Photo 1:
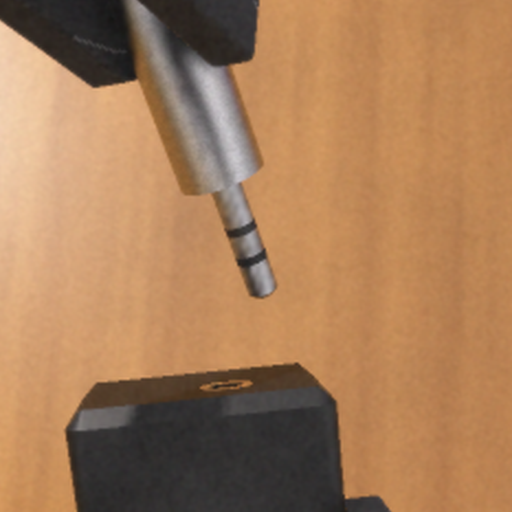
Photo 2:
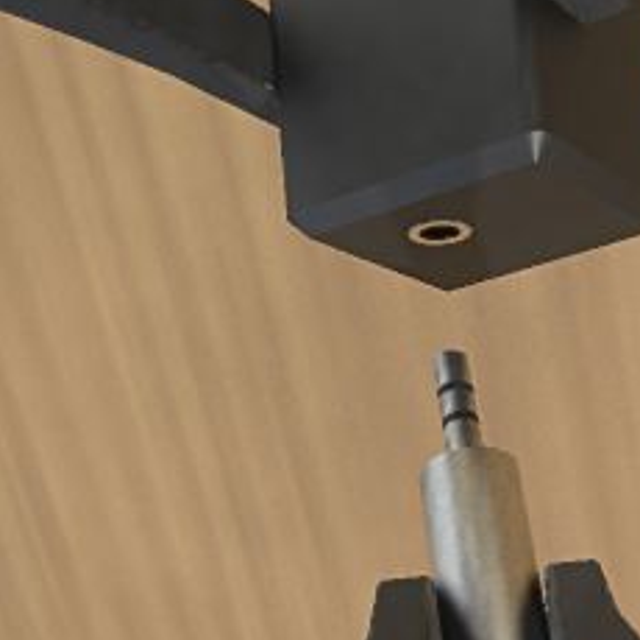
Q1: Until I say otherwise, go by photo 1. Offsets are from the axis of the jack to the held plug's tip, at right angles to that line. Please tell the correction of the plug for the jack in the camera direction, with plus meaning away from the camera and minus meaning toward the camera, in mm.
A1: -8.5 mm
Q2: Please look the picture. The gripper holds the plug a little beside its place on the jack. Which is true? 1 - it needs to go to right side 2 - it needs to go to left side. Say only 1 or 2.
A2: 2
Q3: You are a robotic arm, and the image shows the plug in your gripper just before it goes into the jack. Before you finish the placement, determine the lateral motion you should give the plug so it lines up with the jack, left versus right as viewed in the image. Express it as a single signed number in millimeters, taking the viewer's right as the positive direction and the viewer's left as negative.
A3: -5.3 mm
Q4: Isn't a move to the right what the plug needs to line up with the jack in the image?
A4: No
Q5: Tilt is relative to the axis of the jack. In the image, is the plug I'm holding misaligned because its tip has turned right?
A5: Yes
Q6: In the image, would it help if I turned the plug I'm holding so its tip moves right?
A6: No
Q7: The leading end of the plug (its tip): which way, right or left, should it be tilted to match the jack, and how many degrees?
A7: Left, 14.1°
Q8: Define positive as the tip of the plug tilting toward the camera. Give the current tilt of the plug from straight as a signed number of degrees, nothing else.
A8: -17.9
